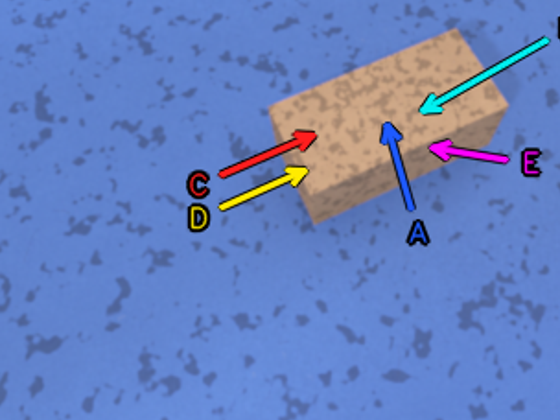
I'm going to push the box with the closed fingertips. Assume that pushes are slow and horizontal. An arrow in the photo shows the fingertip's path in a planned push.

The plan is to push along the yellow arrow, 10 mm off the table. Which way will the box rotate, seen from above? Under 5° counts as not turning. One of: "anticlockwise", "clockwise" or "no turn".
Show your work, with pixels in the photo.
The push goes from [221, 207] to [304, 170].
In the photo, it goes mostly right.
The center of mass is at [385, 126]. Projected to the push's height, it's at [384, 135].
The push's line passes through the center of mass.
Pushing right, through the center of mass, slides it with almost no turn.
Answer: no turn
